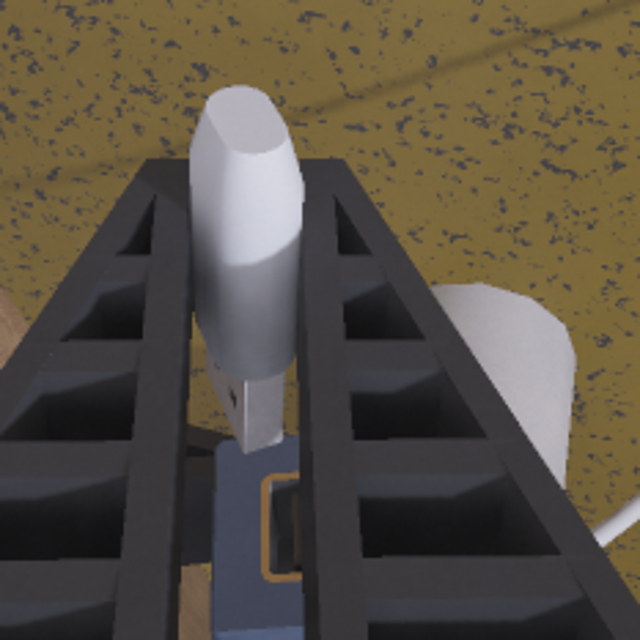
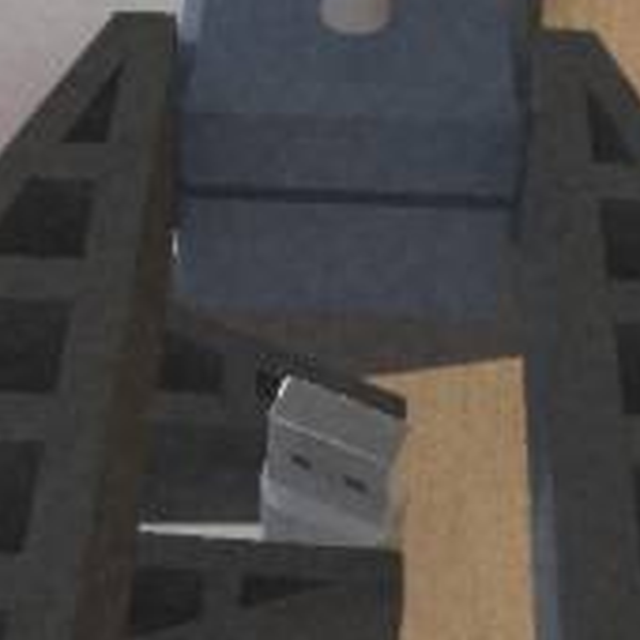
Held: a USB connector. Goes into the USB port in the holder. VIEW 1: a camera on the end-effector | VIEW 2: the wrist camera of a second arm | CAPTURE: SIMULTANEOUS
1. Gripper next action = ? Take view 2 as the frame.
Swing the USB connector's rear end 6° toward the camera, pivoting on its tip. Twist it 21° clockwise, as seen from its rear end. Shift the USB connector 3 mm away from the camera. Then push it straight in.
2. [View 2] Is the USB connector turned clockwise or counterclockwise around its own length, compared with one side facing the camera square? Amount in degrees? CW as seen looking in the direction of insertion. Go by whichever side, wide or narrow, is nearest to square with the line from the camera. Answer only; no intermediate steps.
counterclockwise, 21°
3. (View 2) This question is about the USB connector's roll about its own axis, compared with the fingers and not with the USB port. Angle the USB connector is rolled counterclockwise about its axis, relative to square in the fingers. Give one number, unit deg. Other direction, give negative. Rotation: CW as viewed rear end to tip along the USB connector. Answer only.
21
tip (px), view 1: (243, 406)
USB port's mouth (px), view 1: (290, 525)
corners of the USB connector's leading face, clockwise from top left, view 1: (205, 371), (243, 360), (283, 442), (243, 455)
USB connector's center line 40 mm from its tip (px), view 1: (246, 128)
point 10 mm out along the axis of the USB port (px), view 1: (283, 472)
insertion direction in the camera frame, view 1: [0.08, 0.82, 0.56]
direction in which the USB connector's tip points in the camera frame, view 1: [-0.03, 0.82, 0.57]
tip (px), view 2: (339, 419)
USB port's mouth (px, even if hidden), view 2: (347, 223)
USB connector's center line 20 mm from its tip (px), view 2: (333, 525)
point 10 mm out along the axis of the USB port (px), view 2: (344, 301)
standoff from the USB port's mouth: 22 mm
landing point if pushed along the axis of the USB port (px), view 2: (346, 255)
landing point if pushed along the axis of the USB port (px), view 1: (262, 527)
